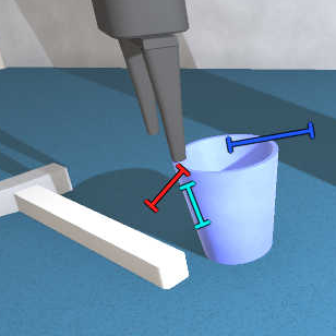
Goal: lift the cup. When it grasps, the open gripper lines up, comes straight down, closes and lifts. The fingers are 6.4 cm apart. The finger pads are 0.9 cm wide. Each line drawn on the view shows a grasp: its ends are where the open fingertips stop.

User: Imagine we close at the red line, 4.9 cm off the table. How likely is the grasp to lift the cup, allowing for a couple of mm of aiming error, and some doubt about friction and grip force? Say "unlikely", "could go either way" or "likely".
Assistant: unlikely
